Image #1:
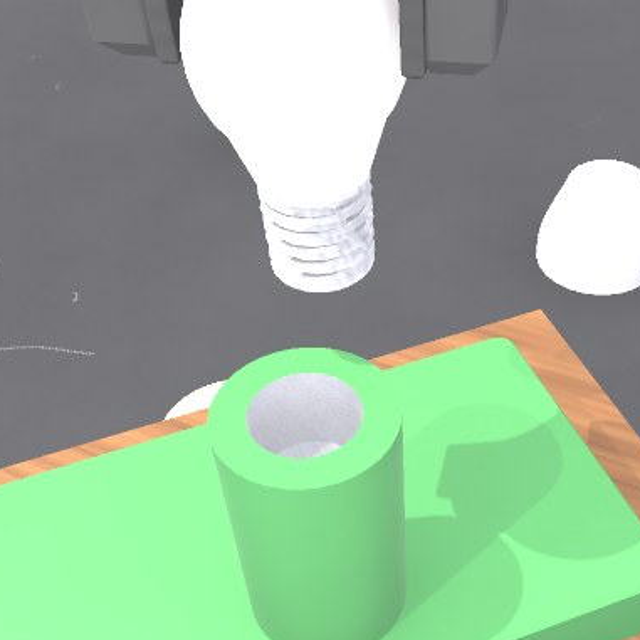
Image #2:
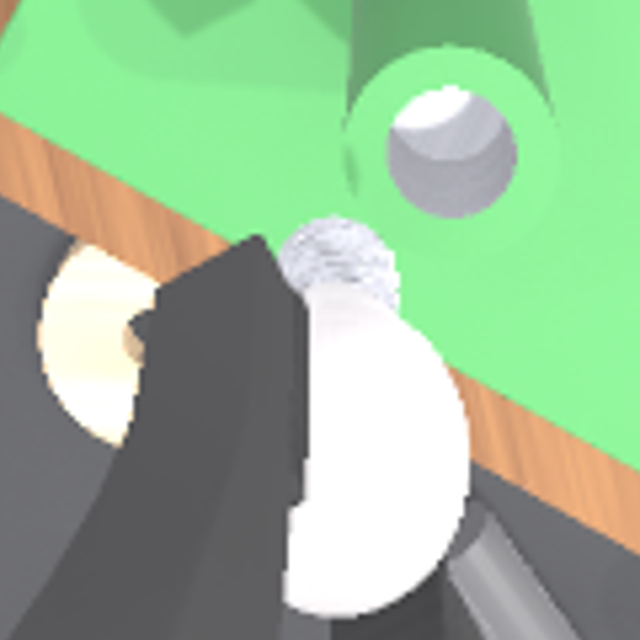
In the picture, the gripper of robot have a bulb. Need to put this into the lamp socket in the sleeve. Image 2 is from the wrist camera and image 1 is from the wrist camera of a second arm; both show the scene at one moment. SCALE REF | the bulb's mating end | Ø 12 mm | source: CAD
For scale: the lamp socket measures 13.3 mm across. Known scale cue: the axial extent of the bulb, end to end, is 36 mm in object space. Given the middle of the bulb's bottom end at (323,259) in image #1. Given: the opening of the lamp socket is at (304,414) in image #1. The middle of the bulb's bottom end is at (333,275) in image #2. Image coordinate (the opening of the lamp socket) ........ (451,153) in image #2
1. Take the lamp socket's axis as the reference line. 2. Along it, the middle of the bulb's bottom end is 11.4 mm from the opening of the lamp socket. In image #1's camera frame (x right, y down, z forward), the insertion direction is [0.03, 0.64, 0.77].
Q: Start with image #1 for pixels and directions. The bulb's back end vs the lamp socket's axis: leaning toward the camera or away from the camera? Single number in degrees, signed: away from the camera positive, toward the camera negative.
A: -2.4
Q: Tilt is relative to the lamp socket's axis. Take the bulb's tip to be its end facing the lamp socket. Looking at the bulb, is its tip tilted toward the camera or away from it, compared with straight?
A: away
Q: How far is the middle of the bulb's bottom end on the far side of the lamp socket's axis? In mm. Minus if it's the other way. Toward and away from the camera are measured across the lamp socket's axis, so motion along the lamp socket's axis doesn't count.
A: 12.5
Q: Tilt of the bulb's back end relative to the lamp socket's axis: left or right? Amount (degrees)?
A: 1.3° left
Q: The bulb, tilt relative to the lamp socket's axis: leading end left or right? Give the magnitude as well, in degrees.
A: 1.3° right
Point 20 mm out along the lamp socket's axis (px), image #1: (285,271)
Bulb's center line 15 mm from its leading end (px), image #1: (308,141)
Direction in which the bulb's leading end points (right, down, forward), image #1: [0.05, 0.60, 0.80]
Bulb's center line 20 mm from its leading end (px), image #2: (336,408)
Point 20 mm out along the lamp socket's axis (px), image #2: (459,262)
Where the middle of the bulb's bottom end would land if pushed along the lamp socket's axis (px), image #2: (338,213)
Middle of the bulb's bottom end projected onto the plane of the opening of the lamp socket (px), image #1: (330,335)
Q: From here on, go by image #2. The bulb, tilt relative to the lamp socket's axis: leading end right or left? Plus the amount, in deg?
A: 2.6° left
